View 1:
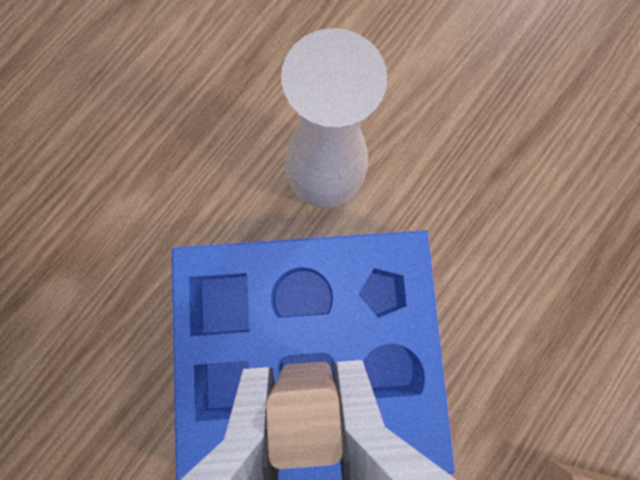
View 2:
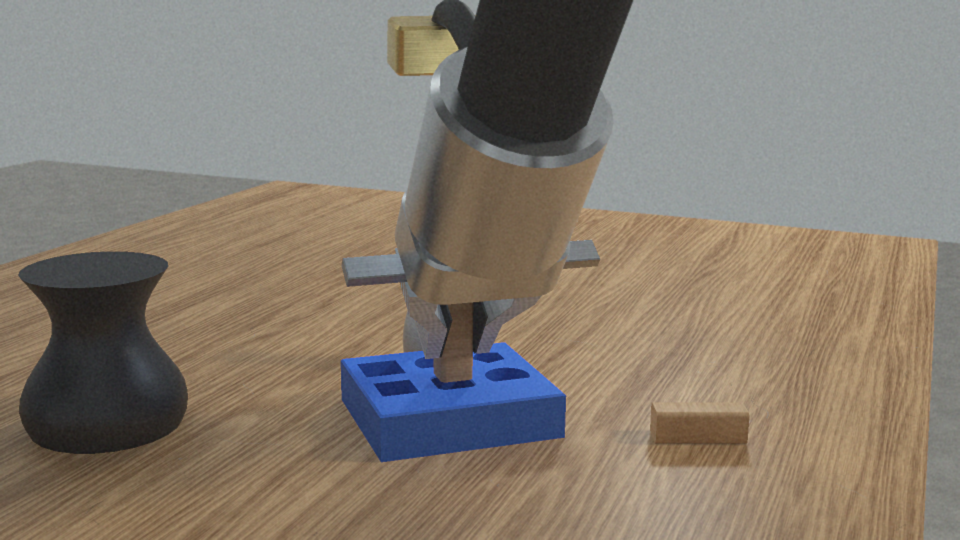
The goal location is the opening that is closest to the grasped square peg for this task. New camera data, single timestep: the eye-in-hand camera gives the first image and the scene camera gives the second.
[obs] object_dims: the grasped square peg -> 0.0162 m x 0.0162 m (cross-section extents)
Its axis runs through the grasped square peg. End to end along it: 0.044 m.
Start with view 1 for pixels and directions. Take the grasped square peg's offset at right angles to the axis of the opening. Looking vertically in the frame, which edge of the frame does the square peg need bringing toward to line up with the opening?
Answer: The top edge

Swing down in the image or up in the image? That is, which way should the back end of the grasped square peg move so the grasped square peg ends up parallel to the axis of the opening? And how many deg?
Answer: 0°
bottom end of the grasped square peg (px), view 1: (306, 388)
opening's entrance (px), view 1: (307, 384)
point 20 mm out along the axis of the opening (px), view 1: (306, 397)
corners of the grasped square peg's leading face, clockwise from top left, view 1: (280, 365), (329, 361), (333, 412), (283, 416)
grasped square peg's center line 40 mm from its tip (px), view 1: (304, 423)
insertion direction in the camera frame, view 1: [-0.02, 0.15, 0.99]
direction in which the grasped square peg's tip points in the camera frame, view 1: [-0.02, 0.15, 0.99]
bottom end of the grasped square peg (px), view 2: (452, 375)
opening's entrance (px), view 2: (452, 381)
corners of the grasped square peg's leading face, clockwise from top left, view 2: (432, 371), (463, 368), (474, 379), (442, 382)
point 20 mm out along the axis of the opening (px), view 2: (452, 342)
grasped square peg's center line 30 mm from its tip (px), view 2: (453, 316)
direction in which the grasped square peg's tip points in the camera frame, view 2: [-0.01, 0.97, 0.26]
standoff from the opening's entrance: 3.4 mm
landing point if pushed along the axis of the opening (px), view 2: (452, 382)
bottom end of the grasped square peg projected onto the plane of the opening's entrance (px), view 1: (307, 386)
